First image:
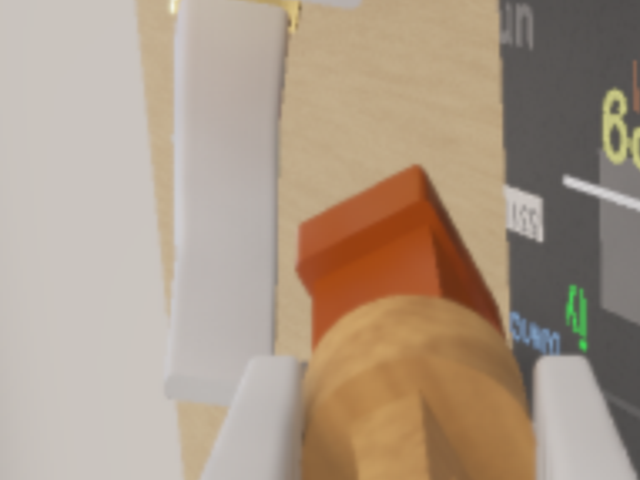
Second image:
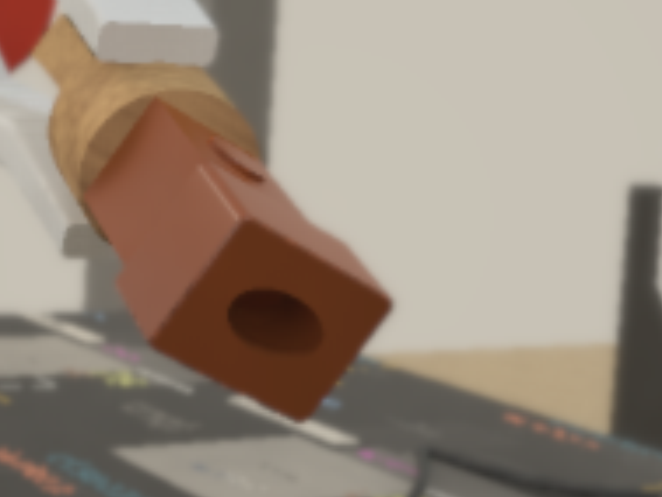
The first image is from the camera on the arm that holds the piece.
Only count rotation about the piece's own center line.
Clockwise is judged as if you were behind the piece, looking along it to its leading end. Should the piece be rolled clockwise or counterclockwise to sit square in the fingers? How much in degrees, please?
Clockwise, 27 degrees

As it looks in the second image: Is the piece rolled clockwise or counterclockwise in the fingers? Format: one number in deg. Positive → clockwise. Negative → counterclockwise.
27
